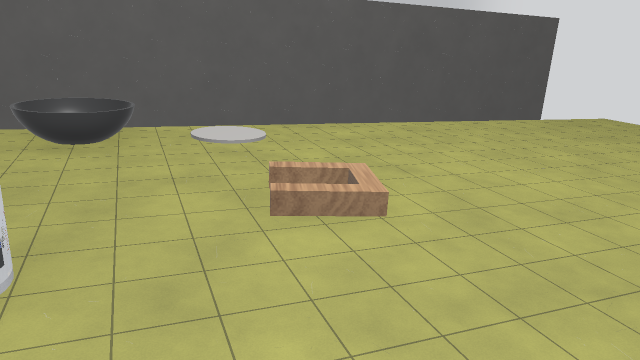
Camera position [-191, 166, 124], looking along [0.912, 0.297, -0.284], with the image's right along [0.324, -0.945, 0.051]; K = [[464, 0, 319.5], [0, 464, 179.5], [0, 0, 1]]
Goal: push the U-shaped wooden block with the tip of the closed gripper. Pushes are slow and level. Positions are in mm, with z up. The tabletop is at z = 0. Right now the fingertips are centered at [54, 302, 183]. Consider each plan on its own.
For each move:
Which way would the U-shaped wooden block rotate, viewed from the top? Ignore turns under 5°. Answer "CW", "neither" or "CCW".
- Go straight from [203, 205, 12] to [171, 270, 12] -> CCW
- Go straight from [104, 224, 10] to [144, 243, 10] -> CCW
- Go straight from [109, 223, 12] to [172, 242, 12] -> CCW
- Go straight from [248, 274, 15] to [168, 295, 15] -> CCW
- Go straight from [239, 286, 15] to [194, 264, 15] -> CW
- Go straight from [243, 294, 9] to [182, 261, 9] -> CW
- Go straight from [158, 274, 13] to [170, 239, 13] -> neither
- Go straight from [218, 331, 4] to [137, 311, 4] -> CCW
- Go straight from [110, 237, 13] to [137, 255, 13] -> neither
